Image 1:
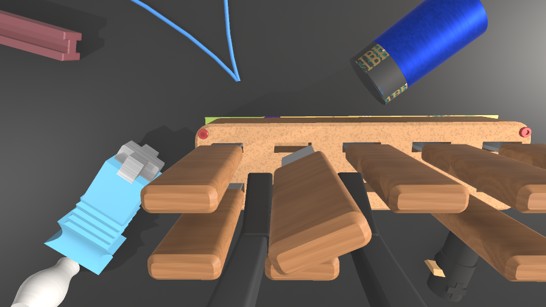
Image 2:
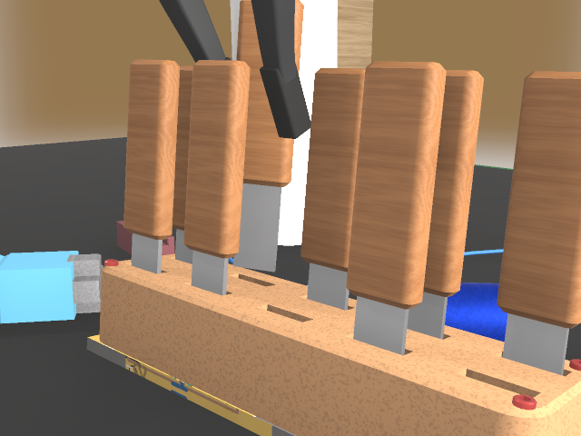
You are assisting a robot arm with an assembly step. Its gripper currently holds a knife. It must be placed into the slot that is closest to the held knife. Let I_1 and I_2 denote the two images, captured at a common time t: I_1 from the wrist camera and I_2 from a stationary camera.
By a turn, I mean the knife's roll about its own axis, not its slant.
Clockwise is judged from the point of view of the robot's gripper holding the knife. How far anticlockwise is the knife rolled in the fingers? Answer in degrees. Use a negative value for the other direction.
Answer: +24

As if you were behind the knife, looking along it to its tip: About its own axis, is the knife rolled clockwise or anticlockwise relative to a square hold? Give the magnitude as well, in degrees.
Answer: 24° anticlockwise

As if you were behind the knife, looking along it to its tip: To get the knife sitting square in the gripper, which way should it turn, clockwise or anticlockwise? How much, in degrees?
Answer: 24° clockwise

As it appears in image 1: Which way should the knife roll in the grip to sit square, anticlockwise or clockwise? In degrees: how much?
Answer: 24° clockwise
